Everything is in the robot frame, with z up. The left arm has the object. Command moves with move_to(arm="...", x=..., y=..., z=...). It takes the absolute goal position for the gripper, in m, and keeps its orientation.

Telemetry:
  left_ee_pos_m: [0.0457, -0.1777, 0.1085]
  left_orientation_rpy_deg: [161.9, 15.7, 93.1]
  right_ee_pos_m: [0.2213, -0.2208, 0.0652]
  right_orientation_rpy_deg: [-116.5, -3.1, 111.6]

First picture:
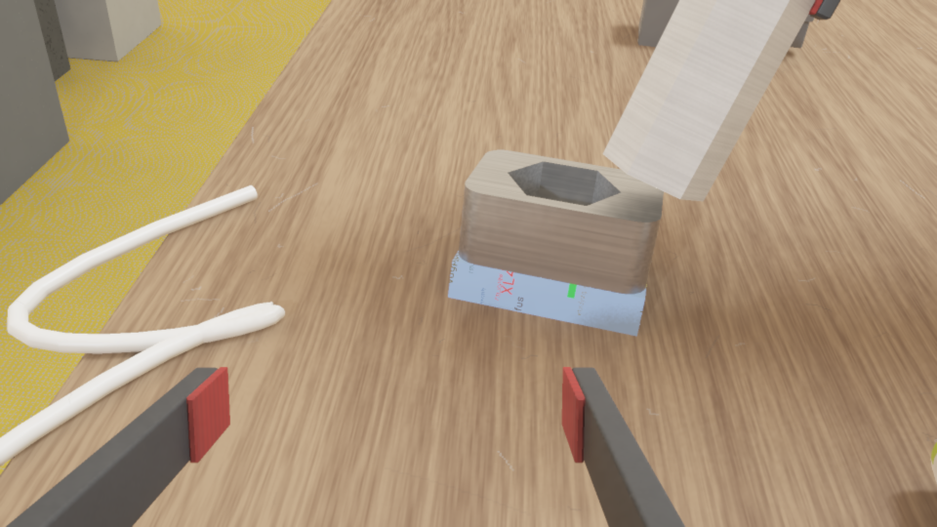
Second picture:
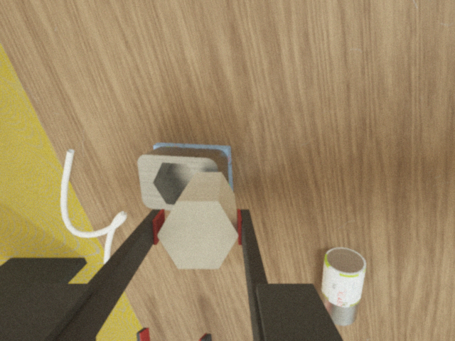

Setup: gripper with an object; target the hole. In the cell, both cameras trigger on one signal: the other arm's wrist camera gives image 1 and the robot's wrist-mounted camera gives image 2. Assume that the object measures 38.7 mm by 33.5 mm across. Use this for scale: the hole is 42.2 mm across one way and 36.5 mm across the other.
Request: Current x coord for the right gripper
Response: 0.2213

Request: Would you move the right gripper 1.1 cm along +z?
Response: move_to(arm="right", x=0.2213, y=-0.2208, z=0.0762)
